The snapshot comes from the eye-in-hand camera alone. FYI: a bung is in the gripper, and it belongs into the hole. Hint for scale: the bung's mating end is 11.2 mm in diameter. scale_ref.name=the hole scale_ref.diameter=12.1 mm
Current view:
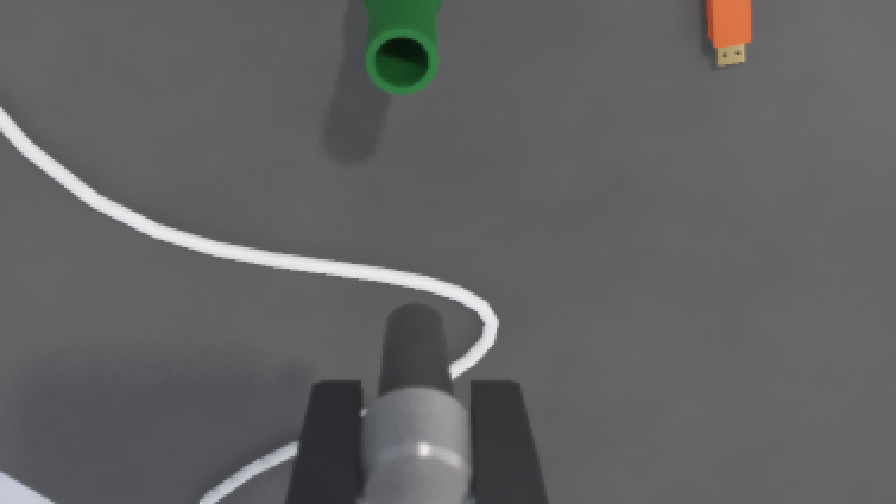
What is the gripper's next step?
Move the bung 3 mm left and 3 mm toward the camera. Then guide it straight in.

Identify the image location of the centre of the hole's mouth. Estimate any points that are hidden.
(401, 62)

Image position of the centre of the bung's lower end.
(414, 327)

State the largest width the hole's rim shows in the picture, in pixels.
55

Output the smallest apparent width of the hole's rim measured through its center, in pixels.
50

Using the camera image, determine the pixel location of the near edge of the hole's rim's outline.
(401, 36)

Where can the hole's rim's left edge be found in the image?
(374, 62)

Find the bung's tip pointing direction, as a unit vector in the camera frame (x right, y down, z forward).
[0.00, -0.55, 0.84]

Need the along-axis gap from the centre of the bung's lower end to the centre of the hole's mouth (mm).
90

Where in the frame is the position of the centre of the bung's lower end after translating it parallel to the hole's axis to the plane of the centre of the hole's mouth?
(413, 74)

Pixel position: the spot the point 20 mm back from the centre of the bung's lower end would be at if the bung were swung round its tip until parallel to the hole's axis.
(415, 414)
